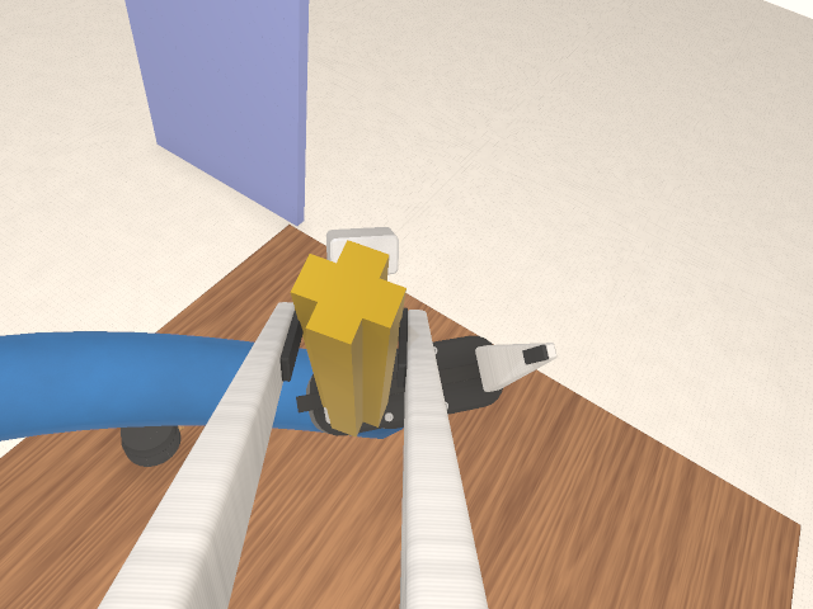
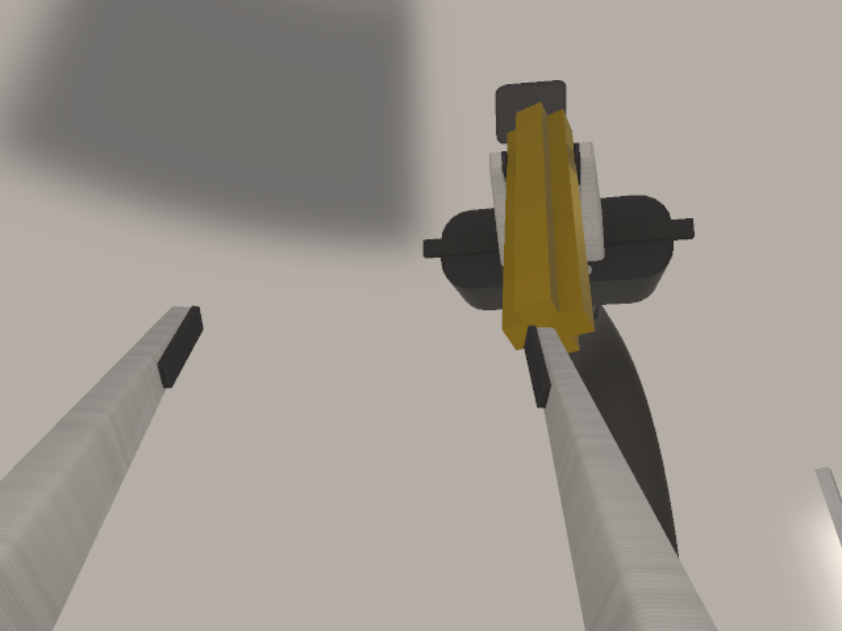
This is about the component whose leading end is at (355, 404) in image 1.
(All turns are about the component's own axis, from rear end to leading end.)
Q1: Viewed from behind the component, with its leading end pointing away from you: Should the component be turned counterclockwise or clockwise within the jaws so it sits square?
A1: counterclockwise
